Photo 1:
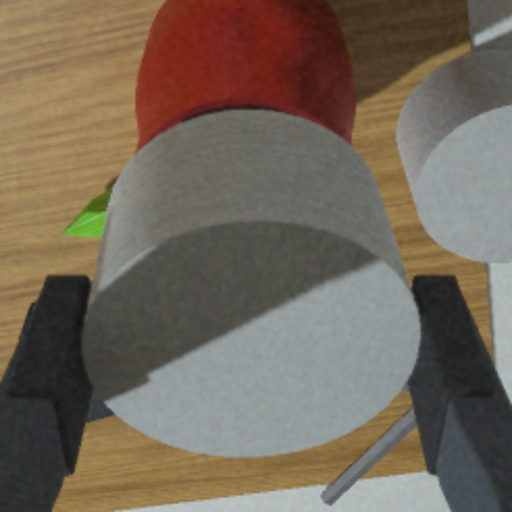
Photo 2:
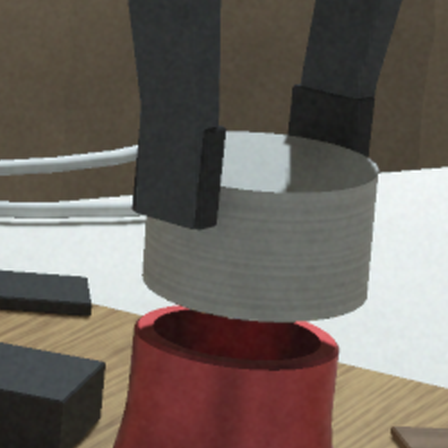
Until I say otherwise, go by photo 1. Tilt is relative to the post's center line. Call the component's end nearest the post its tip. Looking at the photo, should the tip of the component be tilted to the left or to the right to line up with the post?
To the right.
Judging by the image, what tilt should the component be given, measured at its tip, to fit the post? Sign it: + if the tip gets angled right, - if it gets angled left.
2°
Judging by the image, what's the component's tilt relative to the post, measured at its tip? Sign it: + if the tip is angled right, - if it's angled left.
-2°
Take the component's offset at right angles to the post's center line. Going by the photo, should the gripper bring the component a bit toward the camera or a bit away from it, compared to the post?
A bit away from the camera, 3.6 mm.
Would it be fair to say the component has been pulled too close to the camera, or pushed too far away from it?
pulled
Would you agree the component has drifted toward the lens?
Yes
